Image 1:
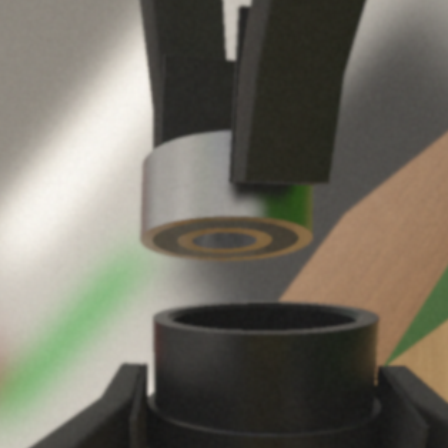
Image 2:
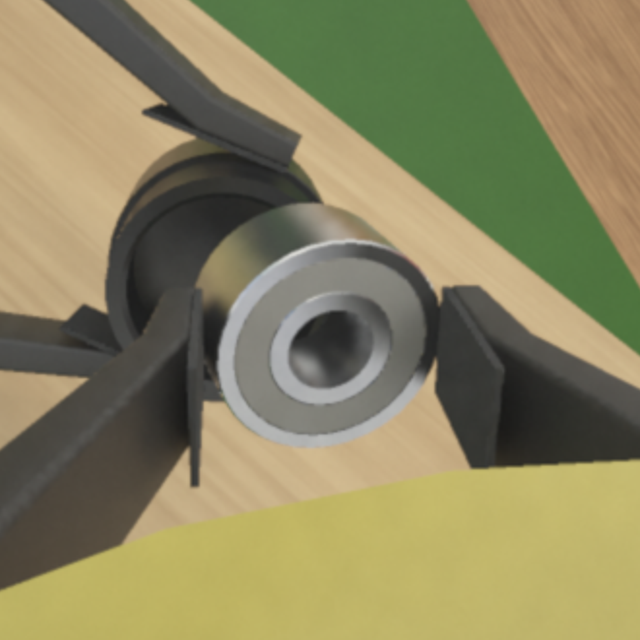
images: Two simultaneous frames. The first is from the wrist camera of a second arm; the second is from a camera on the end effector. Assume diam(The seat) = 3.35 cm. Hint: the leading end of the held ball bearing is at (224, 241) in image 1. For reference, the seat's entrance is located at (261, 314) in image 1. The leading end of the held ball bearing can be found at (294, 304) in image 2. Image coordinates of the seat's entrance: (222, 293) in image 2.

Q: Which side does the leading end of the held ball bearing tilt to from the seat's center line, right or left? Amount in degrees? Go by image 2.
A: 14° left
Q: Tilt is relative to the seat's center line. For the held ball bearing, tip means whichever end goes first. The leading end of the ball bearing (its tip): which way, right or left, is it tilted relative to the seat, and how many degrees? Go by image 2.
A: Left, 14°
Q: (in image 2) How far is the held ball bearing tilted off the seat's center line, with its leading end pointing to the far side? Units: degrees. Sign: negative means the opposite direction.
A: -10
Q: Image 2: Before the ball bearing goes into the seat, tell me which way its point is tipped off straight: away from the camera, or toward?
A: Toward
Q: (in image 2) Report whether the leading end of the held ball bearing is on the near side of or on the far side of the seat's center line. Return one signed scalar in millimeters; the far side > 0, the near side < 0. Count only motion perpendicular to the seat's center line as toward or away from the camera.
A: -1.3
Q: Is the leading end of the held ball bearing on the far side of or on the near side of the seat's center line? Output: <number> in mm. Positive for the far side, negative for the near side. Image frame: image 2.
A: -1.3
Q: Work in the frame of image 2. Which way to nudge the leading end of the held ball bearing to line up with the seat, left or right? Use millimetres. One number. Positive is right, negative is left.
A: -11.5
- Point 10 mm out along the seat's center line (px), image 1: (262, 260)
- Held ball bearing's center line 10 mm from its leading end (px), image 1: (225, 191)
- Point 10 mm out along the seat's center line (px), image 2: (221, 312)
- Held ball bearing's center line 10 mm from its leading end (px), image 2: (317, 333)
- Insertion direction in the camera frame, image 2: [0.13, -0.29, 0.95]
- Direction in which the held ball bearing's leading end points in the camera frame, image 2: [-0.14, -0.41, 0.90]
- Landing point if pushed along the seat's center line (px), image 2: (289, 280)
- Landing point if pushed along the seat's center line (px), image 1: (223, 308)
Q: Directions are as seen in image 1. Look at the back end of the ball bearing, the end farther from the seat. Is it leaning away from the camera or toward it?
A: Away
